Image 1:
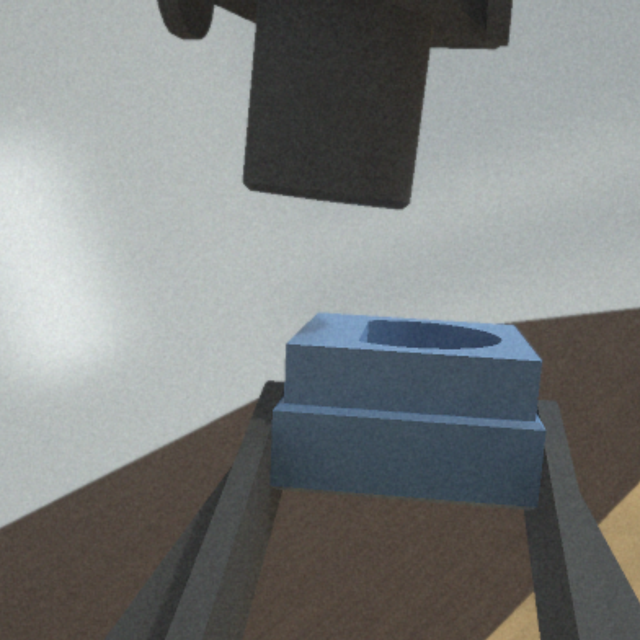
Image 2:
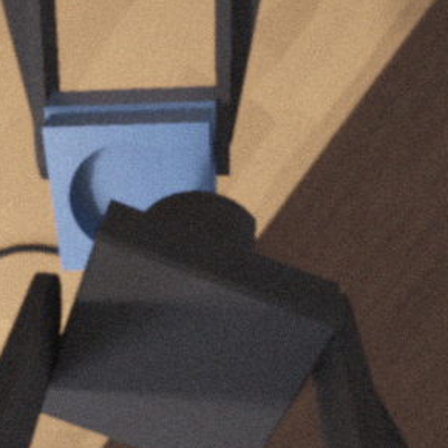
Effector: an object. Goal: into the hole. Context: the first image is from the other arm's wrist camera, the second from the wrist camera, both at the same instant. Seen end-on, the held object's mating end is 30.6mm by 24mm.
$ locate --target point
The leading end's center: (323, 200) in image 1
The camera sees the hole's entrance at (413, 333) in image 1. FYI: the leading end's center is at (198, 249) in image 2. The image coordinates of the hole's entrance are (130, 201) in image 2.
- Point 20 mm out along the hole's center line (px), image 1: (422, 219)
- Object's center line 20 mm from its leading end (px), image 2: (189, 299)
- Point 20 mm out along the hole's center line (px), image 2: (121, 239)
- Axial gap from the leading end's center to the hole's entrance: 22.3 mm
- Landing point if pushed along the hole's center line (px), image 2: (200, 205)
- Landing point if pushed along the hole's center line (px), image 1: (317, 325)
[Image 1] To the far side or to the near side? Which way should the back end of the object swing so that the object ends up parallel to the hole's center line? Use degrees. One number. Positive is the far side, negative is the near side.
-1
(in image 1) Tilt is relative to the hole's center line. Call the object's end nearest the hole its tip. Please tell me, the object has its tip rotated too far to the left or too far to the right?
Too far to the left.
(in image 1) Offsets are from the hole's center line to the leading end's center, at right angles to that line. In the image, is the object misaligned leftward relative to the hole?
Yes
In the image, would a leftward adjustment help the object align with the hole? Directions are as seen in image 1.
No
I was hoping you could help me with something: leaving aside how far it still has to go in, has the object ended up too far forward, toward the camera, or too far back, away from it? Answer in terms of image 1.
back
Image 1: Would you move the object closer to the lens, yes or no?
Yes
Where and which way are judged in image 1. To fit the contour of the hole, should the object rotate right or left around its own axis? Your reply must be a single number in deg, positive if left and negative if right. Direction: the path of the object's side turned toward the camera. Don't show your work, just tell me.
-22
